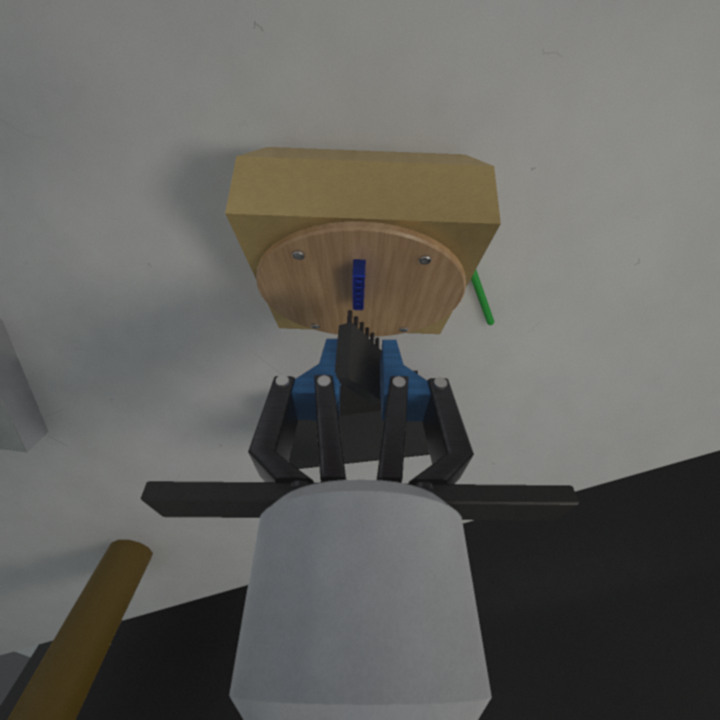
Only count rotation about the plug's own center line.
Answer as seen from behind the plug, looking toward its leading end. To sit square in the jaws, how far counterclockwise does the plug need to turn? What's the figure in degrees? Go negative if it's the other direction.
-29.8
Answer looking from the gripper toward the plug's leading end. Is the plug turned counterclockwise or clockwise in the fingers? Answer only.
counterclockwise
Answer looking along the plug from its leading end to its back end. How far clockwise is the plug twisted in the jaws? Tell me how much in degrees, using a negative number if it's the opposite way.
+29.8
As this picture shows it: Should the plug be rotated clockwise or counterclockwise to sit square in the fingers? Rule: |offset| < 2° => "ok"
clockwise
